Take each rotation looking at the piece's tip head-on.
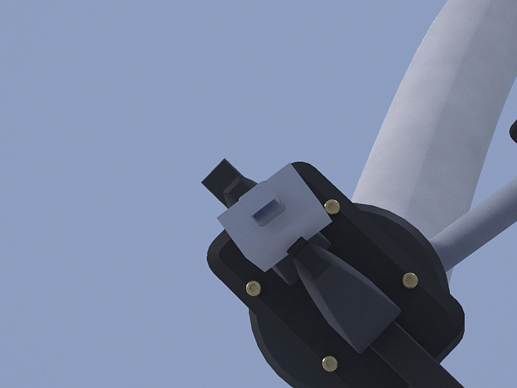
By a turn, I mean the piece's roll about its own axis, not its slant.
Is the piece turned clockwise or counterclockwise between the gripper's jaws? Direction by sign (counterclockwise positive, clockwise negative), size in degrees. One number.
-9
